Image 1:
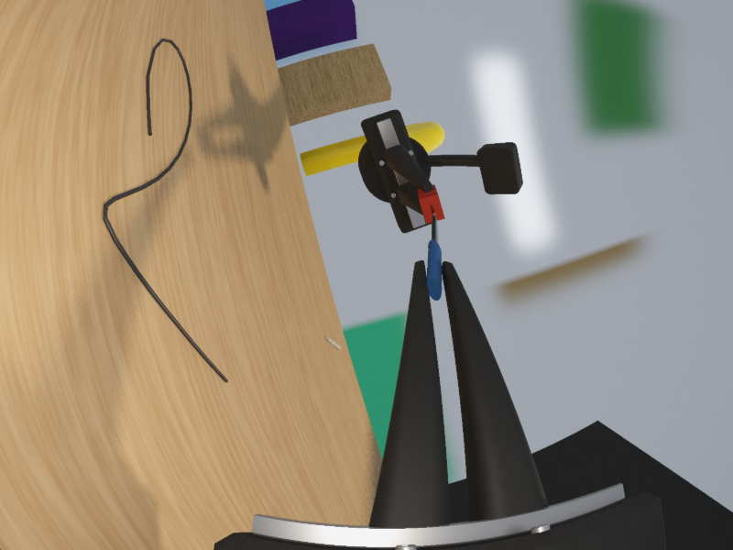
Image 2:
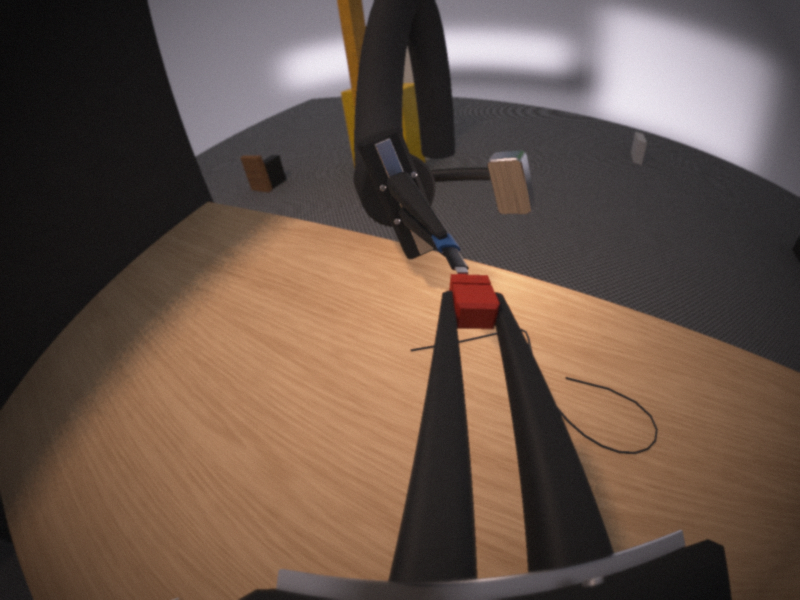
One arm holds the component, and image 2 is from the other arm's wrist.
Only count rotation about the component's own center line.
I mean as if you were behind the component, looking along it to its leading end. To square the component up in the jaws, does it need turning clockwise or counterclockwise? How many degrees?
Clockwise, 22°

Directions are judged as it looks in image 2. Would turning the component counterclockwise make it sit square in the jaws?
Yes
